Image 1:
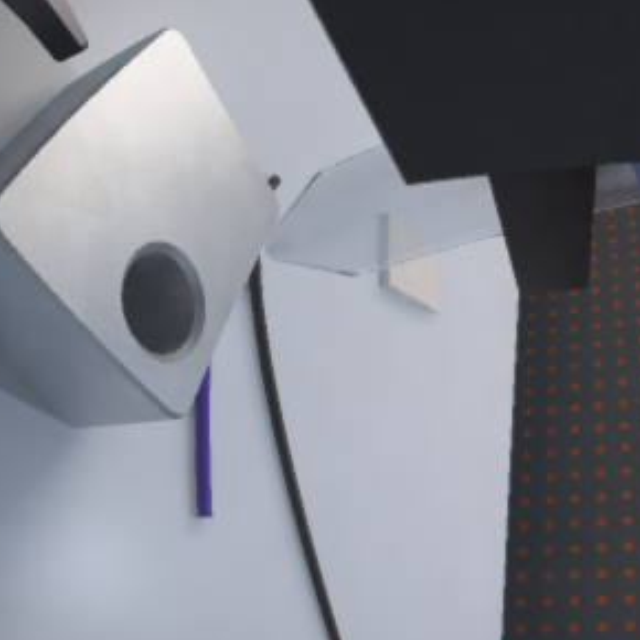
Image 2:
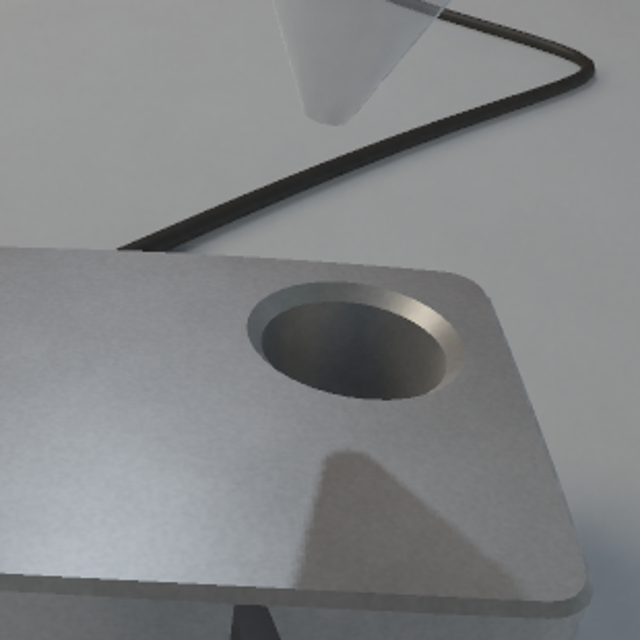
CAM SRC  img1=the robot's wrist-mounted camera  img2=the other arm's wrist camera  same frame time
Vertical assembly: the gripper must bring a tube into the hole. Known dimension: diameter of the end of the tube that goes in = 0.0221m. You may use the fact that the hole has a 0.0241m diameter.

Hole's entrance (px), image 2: [356, 336]

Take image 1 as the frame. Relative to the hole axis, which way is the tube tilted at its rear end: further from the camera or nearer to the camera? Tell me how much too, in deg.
Nearer, 9.2 degrees
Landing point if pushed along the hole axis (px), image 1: [174, 274]

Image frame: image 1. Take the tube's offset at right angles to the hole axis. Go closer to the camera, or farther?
Closer.
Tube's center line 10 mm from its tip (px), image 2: [343, 35]
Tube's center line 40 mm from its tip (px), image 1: [431, 190]
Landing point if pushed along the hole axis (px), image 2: [301, 338]
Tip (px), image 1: [273, 248]
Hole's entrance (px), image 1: [165, 301]
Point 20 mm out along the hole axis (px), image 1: [228, 285]
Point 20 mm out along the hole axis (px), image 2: [377, 193]
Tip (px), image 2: [327, 112]

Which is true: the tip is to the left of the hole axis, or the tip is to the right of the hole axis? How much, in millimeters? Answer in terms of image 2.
Left, 6.9 mm

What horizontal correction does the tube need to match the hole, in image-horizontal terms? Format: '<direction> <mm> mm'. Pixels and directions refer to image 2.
right 6.9 mm
